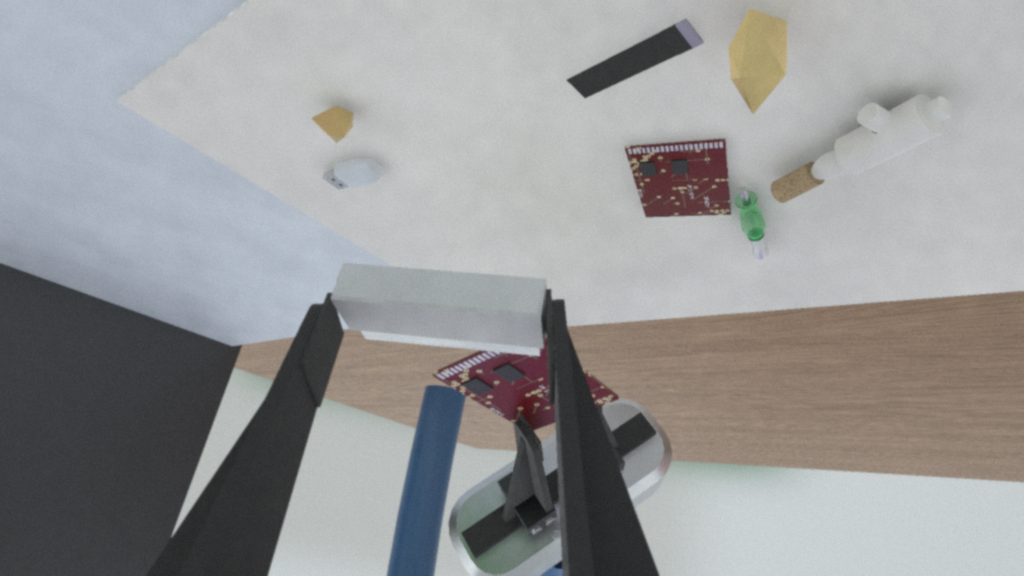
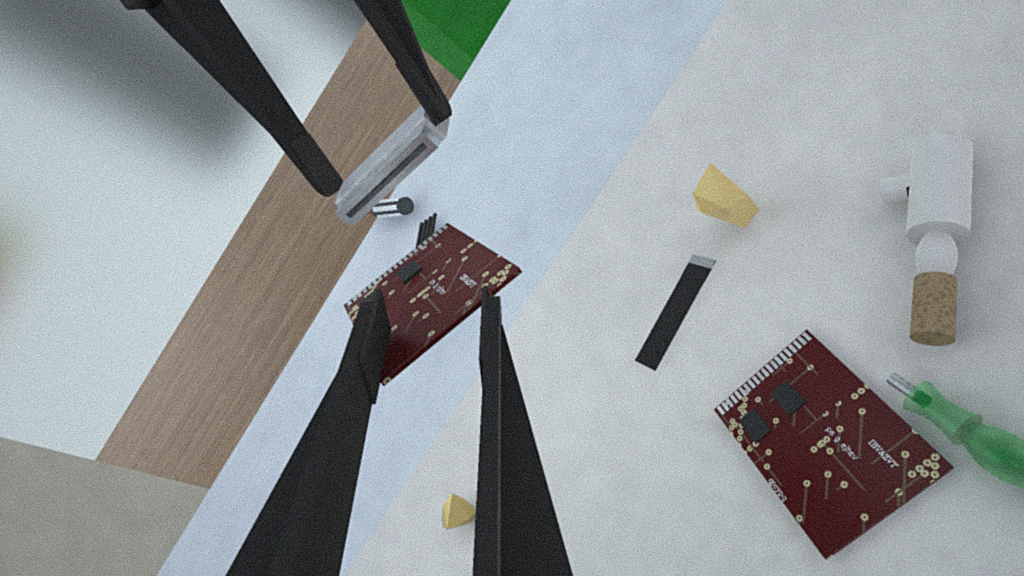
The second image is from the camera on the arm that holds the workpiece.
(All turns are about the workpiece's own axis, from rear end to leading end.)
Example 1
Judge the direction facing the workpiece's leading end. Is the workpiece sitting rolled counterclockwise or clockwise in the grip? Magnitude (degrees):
Clockwise, 31.7°
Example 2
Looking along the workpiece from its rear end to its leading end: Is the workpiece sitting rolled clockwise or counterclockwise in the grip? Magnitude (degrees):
Counterclockwise, 31.7°
